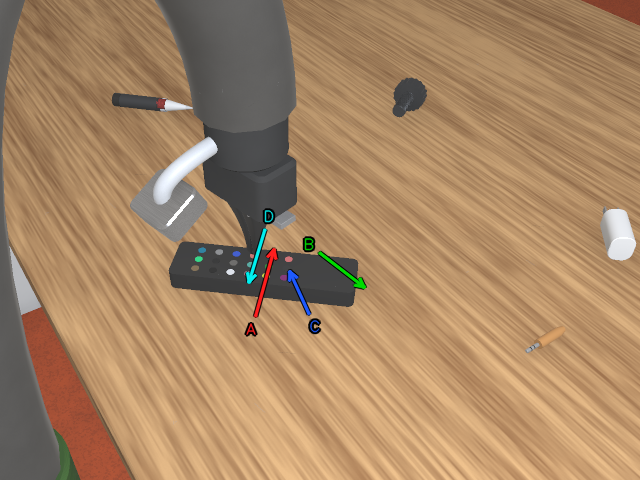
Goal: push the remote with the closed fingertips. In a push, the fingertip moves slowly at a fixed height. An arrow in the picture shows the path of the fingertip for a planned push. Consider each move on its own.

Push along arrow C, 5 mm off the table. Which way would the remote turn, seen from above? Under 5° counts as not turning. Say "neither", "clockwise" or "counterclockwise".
counterclockwise

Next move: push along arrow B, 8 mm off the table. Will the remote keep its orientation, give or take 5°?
No
